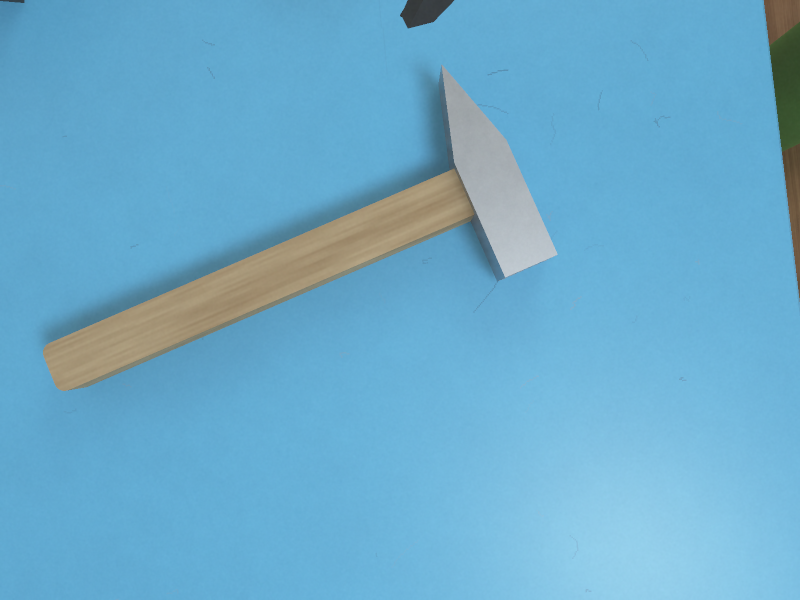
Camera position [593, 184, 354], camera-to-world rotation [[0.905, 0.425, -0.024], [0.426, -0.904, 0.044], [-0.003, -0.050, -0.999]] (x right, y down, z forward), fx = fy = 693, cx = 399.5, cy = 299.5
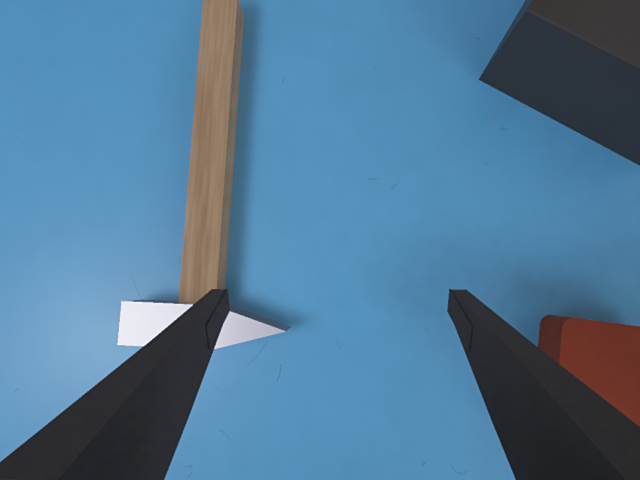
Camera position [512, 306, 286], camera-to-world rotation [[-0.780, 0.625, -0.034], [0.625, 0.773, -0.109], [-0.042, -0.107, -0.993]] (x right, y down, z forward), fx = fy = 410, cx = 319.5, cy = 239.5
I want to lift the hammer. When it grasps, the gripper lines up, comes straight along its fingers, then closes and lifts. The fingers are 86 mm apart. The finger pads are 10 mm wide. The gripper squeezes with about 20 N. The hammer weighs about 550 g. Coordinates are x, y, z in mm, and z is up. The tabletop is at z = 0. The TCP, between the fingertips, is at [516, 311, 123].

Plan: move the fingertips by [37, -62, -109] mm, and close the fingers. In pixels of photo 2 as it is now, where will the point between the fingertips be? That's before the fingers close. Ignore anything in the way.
[236, 256]

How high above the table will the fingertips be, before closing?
14 mm

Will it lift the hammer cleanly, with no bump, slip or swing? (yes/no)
no

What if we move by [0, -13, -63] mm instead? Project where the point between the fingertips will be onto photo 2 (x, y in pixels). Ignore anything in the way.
[322, 277]

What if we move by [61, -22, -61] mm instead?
[223, 334]

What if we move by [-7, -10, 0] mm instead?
[334, 268]

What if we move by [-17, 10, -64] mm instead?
[372, 290]

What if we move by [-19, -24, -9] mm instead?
[337, 226]

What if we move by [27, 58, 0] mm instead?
[377, 467]

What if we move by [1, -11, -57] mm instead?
[322, 281]

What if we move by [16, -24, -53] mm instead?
[284, 279]
